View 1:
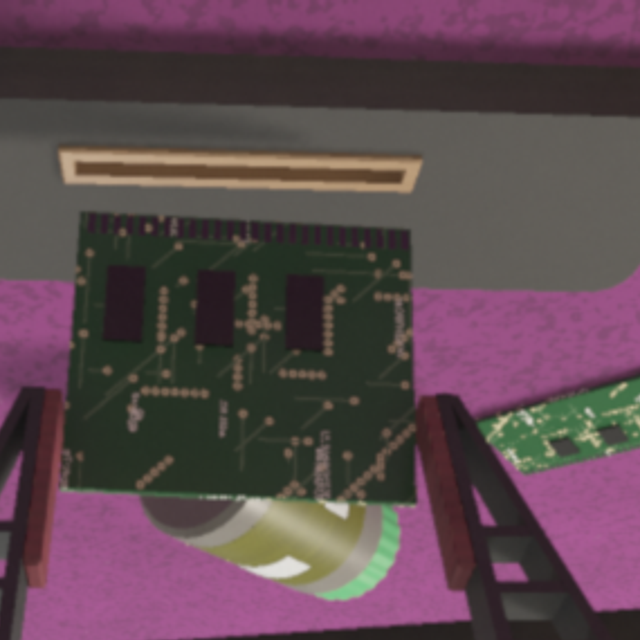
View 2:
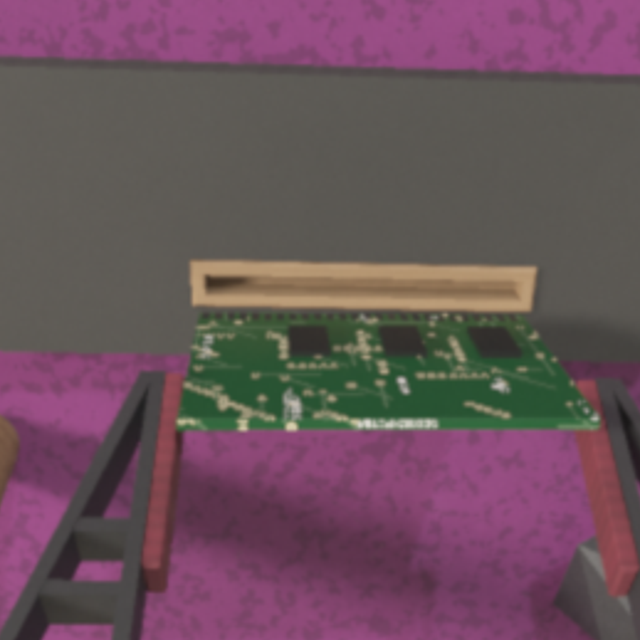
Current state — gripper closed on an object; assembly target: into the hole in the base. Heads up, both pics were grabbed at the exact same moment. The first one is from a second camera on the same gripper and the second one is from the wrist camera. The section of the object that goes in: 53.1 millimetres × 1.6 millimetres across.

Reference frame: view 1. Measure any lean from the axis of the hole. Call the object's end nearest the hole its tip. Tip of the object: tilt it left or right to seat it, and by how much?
Left by 2°
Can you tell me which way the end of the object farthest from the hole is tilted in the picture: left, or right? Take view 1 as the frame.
Left
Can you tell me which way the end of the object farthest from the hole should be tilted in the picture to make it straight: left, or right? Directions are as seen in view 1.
Right
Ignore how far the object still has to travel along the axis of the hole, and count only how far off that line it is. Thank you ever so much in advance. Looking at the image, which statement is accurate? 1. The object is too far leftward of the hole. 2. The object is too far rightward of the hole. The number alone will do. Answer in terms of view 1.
2
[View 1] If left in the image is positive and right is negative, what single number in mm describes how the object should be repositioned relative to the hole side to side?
+0.8 mm
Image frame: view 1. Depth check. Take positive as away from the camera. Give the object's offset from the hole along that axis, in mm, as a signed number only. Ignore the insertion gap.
-1.3
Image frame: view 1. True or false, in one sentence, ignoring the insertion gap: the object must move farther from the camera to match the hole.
True, it must move farther from the camera.
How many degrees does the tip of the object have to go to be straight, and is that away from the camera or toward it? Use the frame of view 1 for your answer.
4°, away from the camera
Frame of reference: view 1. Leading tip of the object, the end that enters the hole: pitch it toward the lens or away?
Away
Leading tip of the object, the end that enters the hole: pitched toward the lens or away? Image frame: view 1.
Toward the lens
